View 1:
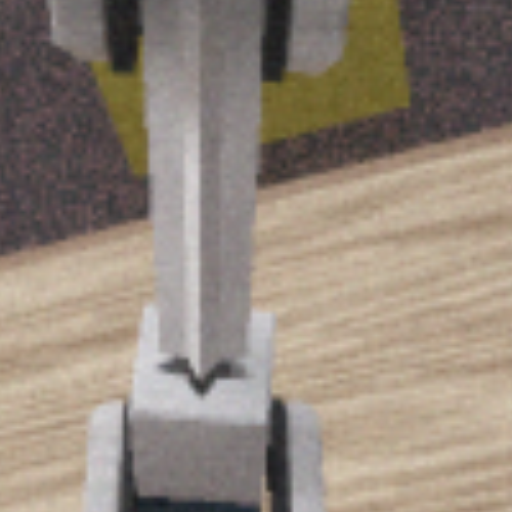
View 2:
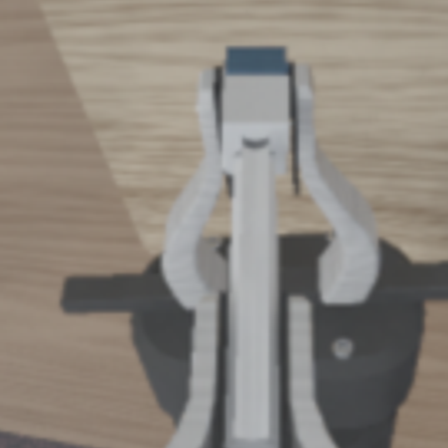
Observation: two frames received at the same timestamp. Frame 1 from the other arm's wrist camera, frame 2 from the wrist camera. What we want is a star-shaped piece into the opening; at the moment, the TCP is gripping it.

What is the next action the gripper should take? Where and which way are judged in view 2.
It's lined up and straight, so push it straight in.
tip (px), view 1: (204, 343)
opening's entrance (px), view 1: (204, 359)
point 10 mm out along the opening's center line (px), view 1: (204, 283)
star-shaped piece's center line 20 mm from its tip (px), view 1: (204, 168)
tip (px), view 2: (255, 159)
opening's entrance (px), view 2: (255, 151)
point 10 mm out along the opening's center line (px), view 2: (254, 192)
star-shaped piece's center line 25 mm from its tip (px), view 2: (253, 270)
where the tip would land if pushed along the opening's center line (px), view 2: (255, 151)
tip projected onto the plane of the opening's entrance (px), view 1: (204, 358)
